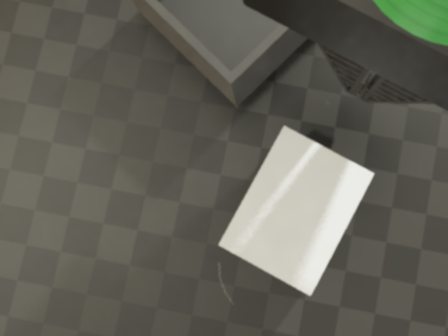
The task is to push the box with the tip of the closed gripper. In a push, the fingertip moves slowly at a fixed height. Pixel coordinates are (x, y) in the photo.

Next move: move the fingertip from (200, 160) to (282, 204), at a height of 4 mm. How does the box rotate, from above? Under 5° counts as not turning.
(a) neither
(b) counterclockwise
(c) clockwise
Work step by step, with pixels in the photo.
In the photo, it goes mostly right.
The center of mass is at (295, 209).
The push's line passes through the center of mass.
Pushing right, through the center of mass, slides it with almost no turn.
Answer: a
